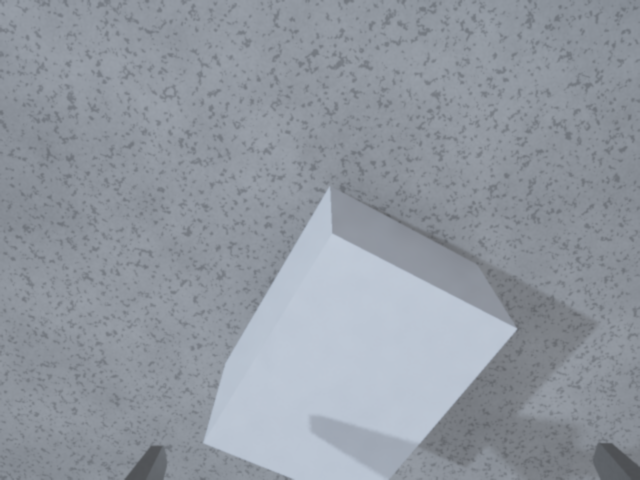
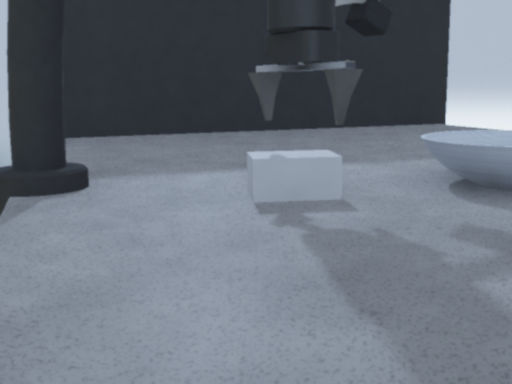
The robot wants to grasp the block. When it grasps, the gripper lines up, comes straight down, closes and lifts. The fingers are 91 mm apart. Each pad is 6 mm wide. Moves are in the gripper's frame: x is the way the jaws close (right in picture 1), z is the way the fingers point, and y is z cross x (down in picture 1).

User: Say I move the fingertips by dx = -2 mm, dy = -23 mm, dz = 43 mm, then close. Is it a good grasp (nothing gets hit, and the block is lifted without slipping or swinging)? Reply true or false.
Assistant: false

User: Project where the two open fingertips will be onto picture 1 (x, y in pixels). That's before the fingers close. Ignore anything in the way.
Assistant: (193, 265) and (528, 262)

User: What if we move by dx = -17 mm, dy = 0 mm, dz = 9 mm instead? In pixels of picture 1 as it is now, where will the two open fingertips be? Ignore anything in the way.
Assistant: (105, 422) and (501, 419)
